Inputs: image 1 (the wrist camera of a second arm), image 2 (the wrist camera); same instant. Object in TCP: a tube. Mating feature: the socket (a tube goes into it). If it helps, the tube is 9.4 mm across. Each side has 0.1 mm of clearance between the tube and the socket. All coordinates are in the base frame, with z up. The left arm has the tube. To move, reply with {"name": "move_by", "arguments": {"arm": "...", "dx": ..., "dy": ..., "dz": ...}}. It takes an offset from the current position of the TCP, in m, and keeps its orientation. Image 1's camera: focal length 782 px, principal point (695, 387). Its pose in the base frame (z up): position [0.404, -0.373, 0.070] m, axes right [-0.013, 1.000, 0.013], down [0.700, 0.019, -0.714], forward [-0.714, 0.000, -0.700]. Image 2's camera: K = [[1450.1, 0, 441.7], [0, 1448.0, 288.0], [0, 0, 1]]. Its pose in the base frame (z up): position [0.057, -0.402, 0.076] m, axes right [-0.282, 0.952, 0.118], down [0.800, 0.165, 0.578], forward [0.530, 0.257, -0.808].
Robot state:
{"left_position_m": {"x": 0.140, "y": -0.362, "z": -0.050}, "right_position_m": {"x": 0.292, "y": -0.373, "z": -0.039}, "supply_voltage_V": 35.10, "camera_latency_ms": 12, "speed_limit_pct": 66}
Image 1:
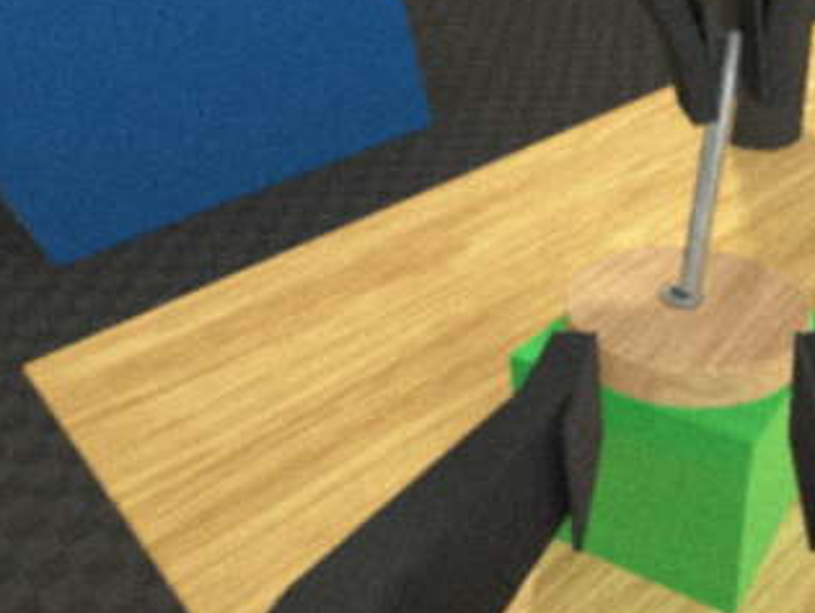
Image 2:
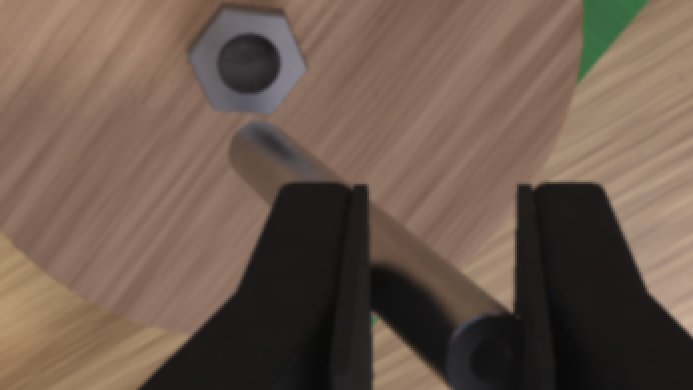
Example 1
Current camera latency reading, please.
12 ms
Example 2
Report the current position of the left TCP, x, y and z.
{"x": 0.140, "y": -0.362, "z": -0.050}
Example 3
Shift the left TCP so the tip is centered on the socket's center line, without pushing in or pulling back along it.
{"name": "move_by", "arguments": {"arm": "left", "dx": -0.011, "dy": -0.003, "dz": -0.001}}
